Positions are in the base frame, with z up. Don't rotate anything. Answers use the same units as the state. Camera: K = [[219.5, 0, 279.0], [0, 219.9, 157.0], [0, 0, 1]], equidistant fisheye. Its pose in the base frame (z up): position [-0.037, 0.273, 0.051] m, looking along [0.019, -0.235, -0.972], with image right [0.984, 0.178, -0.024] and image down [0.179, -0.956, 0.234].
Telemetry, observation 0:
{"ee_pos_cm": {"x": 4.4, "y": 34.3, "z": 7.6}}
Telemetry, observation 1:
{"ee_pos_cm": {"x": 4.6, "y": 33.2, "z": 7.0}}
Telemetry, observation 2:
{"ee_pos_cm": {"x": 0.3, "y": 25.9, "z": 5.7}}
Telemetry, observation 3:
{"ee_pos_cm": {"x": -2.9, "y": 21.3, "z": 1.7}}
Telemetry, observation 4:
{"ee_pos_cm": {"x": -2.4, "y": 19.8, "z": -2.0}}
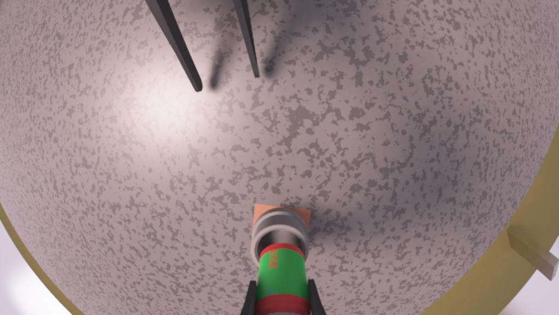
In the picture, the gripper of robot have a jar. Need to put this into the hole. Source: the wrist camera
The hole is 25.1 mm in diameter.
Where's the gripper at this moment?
{"x": -2.4, "y": 19.8, "z": -2.0}

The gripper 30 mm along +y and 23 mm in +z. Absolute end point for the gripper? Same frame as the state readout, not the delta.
{"x": -2.4, "y": 22.8, "z": 0.3}

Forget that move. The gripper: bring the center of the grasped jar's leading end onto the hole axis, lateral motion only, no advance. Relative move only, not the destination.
{"x": -0.1, "y": 0.1, "z": 0.0}

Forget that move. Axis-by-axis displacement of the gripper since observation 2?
{"x": -2.7, "y": -6.1, "z": -7.7}
